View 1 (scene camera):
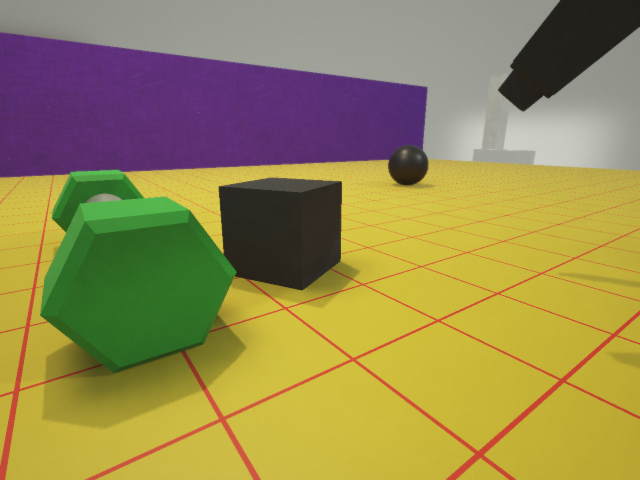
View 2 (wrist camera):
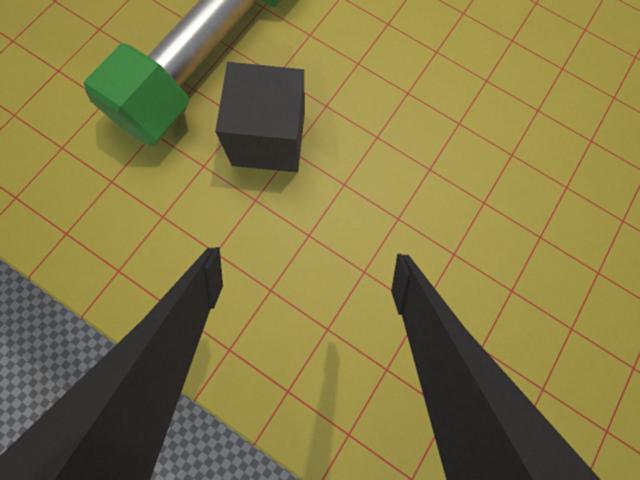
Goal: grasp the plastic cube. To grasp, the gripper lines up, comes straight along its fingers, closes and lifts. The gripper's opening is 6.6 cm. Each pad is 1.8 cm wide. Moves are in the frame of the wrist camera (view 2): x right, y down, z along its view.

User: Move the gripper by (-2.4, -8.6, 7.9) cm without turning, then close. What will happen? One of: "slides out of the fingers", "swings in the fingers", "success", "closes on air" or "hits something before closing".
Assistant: success

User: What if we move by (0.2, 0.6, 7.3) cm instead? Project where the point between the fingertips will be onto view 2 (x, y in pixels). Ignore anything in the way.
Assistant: (316, 270)

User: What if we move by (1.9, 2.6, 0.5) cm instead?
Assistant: (355, 333)

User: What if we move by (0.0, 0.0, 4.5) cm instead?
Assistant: (311, 262)

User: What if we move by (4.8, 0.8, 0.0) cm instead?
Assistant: (433, 290)
